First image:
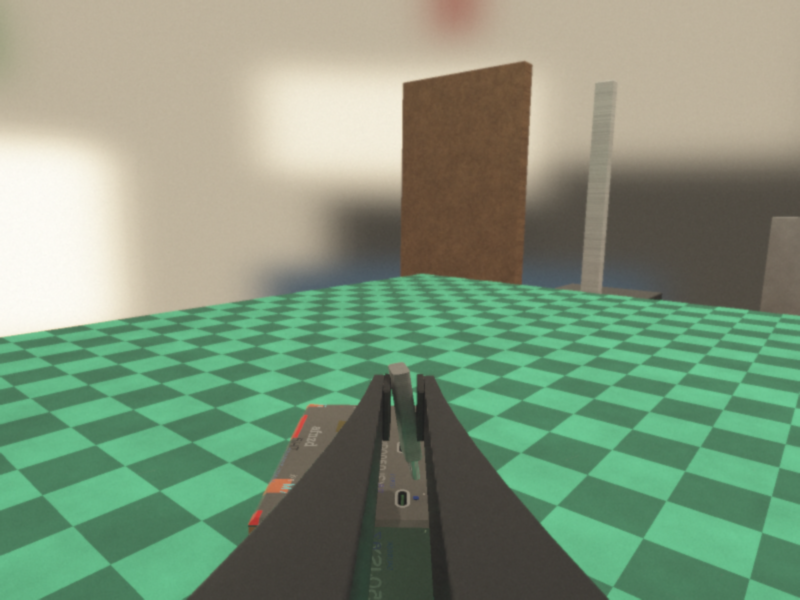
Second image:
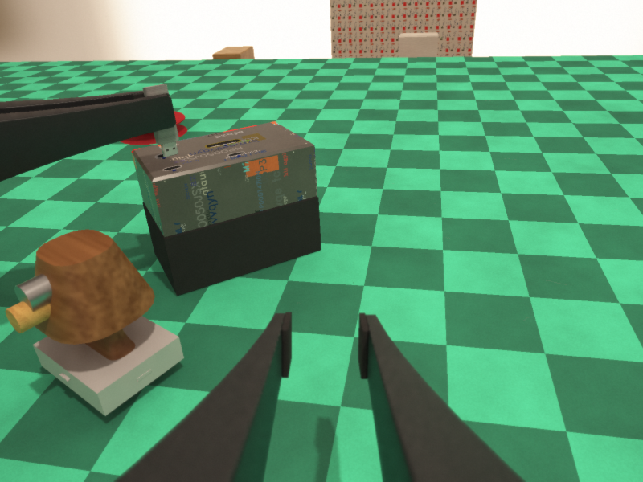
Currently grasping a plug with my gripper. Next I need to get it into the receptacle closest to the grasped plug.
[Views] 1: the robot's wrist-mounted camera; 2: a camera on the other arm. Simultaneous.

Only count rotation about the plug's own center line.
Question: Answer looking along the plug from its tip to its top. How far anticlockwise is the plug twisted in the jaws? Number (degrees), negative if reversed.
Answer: -11

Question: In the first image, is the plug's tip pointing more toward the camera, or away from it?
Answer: away
